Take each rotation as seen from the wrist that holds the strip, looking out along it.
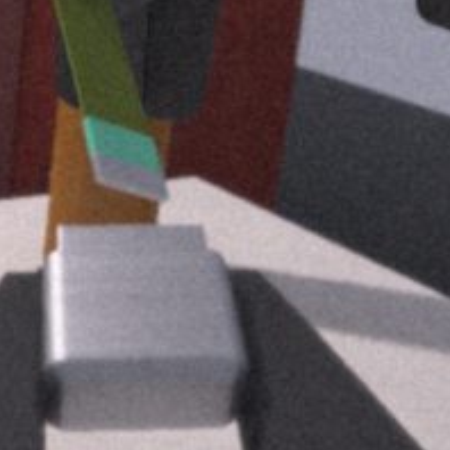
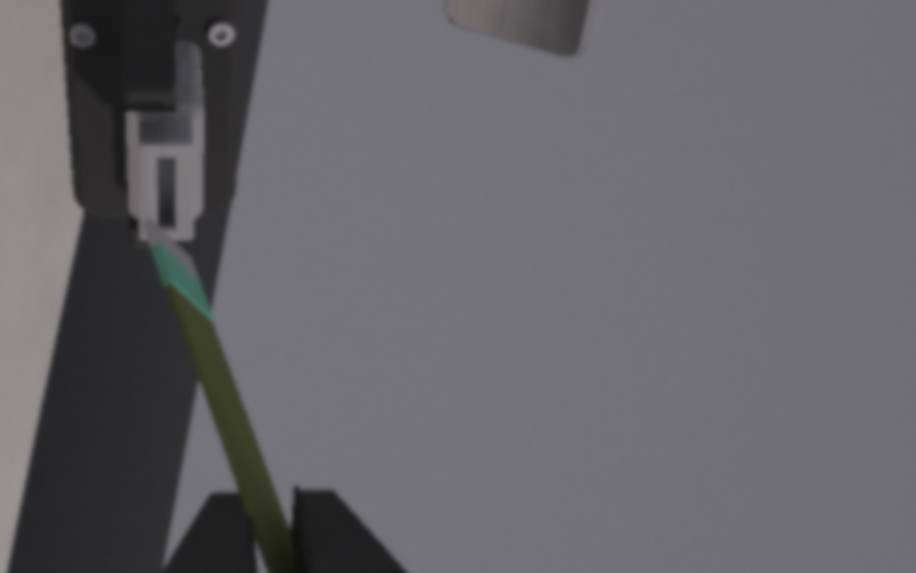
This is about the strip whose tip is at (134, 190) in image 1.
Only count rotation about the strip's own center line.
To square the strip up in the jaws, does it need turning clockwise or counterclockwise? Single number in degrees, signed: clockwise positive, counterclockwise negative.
30
